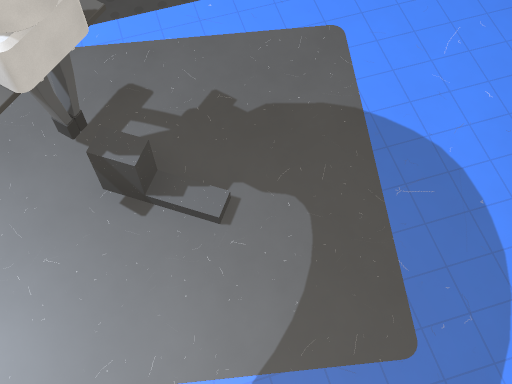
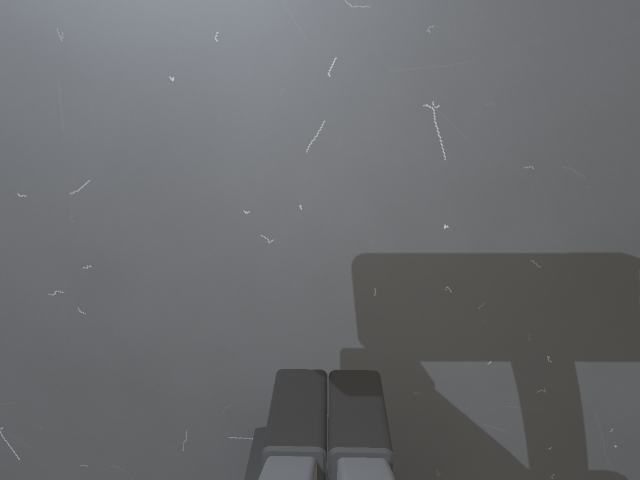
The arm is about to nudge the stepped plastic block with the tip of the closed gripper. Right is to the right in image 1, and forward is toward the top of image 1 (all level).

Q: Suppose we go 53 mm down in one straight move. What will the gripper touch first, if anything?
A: The table
